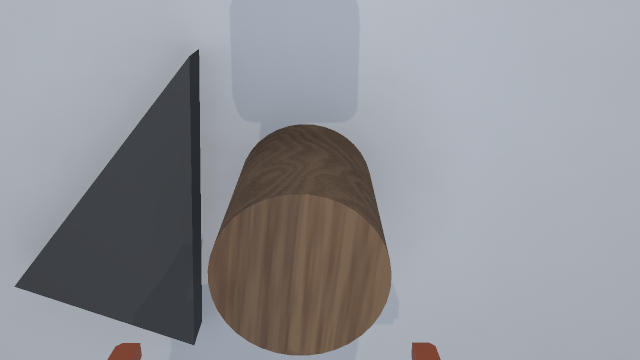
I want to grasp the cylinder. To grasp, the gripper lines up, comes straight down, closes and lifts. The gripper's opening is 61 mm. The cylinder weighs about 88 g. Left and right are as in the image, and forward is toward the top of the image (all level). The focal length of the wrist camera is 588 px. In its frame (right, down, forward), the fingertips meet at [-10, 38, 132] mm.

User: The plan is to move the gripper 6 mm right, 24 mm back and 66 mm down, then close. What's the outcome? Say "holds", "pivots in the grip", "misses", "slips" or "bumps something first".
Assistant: slips
